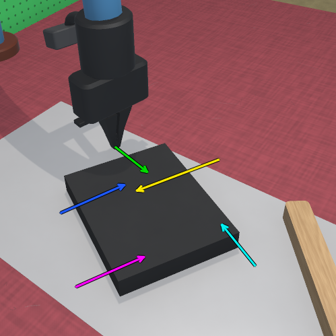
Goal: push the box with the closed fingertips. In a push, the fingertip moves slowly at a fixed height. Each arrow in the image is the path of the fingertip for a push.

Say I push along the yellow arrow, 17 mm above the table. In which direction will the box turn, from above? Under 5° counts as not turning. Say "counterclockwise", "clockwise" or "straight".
counterclockwise
